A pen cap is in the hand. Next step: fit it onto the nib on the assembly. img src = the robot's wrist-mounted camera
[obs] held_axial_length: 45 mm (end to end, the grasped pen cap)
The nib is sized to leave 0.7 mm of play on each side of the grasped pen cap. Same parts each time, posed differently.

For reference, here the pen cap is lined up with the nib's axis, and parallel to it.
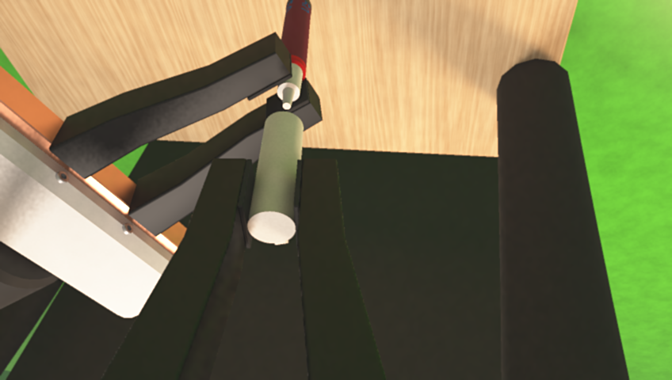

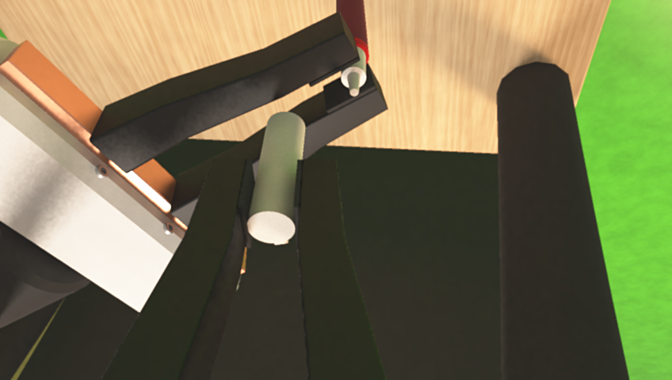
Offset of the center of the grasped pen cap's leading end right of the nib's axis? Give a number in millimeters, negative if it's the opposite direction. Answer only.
-22
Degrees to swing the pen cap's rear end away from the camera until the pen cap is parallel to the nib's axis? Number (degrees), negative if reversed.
0
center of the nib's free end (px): [354, 92]
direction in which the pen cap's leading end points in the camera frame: [0.02, -0.70, 0.72]
